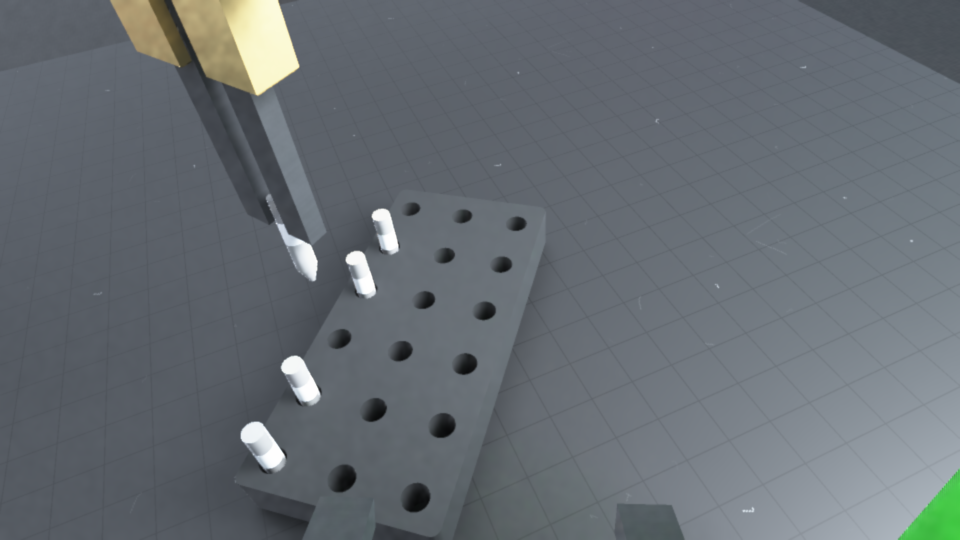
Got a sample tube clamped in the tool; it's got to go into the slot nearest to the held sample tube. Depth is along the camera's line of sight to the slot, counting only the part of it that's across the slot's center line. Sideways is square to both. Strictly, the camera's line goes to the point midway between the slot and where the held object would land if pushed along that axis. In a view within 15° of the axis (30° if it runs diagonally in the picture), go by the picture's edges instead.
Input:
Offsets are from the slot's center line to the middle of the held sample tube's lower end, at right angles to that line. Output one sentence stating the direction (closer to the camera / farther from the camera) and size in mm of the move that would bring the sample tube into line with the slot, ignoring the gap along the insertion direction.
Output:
Move it 2 mm closer to the camera.
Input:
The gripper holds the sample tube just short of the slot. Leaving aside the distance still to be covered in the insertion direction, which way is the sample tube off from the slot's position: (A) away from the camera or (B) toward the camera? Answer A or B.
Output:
A
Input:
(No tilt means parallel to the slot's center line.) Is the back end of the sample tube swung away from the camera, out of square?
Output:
Yes
